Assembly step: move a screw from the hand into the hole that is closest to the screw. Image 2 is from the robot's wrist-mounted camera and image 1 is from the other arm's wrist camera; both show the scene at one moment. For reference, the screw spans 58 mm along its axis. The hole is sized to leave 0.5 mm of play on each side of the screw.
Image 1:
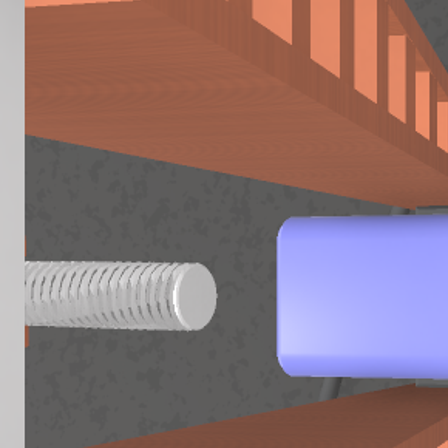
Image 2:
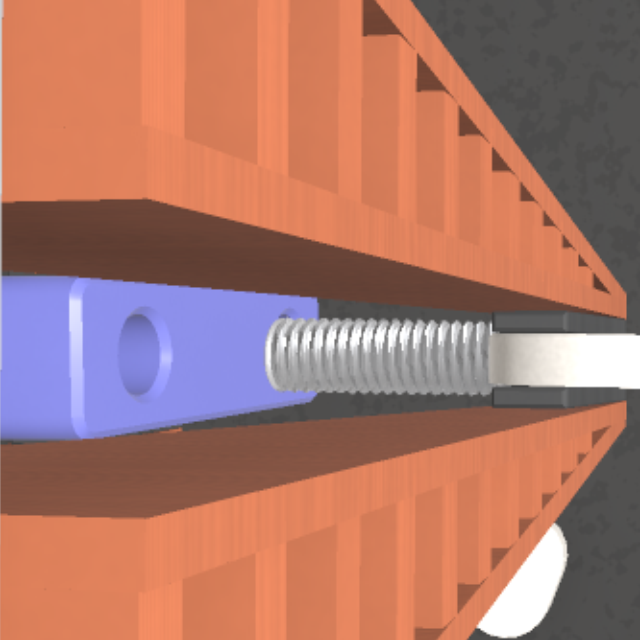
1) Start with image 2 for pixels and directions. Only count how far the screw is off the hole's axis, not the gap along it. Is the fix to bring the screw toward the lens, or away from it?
Away from the lens, 2 mm.
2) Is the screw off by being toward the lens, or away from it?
Toward the lens, 2 mm.
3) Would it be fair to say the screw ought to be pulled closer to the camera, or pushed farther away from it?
pushed
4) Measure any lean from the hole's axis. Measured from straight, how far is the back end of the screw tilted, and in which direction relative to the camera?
2°, away from the camera
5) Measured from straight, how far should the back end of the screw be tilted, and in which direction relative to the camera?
2°, toward the camera
